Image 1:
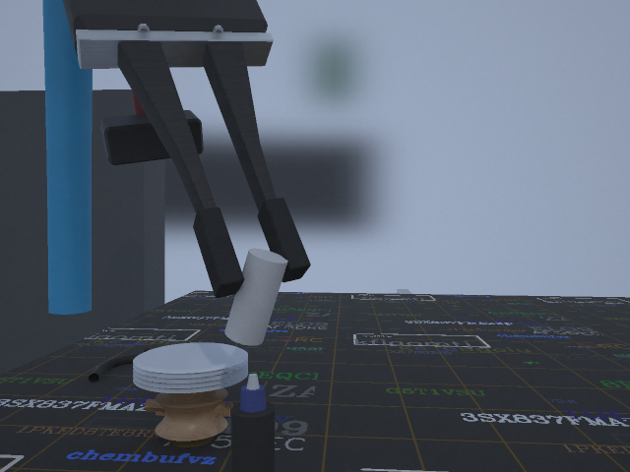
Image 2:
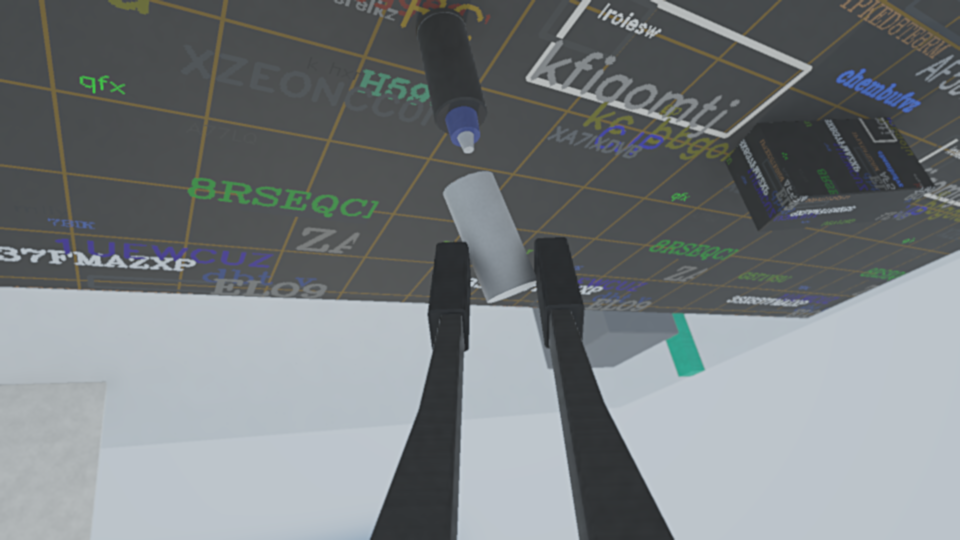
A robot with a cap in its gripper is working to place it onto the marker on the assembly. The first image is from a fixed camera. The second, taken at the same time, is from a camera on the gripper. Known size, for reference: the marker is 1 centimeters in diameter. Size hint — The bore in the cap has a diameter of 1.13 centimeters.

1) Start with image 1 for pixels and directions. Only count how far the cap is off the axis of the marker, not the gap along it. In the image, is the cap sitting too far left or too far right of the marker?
Left
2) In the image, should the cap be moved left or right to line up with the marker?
Right
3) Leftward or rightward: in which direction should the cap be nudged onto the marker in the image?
Rightward
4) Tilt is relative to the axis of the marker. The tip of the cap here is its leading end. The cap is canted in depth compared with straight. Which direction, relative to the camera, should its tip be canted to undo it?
Toward the camera
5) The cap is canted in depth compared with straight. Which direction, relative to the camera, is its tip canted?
Away from the camera
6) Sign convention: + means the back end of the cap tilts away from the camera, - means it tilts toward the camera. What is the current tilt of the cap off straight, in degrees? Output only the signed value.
-11.5
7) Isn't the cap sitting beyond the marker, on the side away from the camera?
Yes
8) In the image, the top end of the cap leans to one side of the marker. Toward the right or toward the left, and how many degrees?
Toward the right, 15.6°
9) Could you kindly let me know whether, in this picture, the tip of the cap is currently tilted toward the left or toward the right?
The tip is tilted toward the left.
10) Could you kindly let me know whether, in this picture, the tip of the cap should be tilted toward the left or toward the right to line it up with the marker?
The tip should be tilted toward the right.
